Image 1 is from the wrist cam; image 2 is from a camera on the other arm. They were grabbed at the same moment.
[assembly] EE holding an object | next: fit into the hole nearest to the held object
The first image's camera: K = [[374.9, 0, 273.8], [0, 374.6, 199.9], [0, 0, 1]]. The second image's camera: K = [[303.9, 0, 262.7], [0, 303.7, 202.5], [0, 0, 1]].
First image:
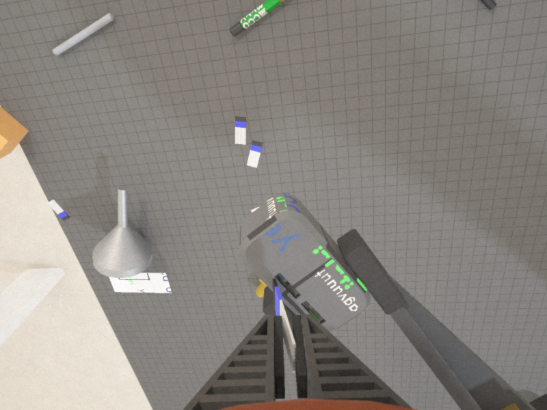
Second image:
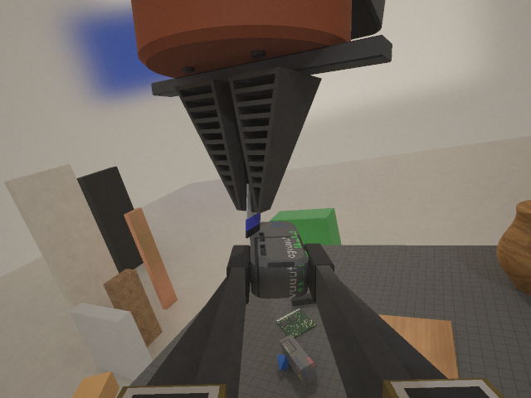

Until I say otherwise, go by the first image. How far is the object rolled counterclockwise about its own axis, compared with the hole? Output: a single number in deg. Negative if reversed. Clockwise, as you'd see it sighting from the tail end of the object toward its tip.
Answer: -37
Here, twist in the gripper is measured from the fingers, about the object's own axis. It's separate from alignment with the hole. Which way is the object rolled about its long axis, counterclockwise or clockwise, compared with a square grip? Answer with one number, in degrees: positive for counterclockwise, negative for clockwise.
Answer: -1
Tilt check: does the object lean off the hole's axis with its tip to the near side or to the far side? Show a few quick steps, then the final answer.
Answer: Tip at (274, 291)
20 mm back along its center line: (288, 339)
If it were straight, that would be at (279, 335)
The difference has a component of 5.1 px to the far side
At about 2.94 px/mm, that's 5.1 / 2.94 = 1.7 mm
Its tail end leans asin(1.7 / 20) = 5° that way, so its tip points to the near side
Final answer: near side
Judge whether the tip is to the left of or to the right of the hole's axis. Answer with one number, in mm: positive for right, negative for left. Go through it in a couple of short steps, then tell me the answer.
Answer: Tip at (274, 291), hole at (287, 286)
Gap along the axis ≈ 0.6 mm
Pushed straight in, it lands at (274, 290)
Its miss has a component of 14.1 px left
Scale that way ≈ 3.15 px/mm
Offset = 14.1 / 3.15 = 4.5 mm
Final answer: -4.5
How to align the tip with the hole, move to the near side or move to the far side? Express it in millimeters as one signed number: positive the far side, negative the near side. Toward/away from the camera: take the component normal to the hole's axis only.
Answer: -0.5
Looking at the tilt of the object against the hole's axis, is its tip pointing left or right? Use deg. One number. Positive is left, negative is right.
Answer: 6
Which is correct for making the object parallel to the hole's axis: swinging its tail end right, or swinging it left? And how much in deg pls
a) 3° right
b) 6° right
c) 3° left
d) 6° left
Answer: d
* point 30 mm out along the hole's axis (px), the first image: (300, 358)
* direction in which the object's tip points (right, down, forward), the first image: [-0.19, -0.43, 0.88]
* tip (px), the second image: (252, 233)
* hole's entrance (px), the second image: (261, 236)
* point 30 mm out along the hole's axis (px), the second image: (260, 173)
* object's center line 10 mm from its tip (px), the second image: (253, 215)
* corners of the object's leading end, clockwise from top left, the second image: (245, 237), (258, 229), (259, 230), (247, 238)
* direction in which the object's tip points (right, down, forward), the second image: [-0.04, 0.91, 0.41]
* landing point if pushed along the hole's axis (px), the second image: (252, 235)
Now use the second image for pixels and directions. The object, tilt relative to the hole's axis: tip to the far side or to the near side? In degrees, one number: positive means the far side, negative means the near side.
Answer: 8
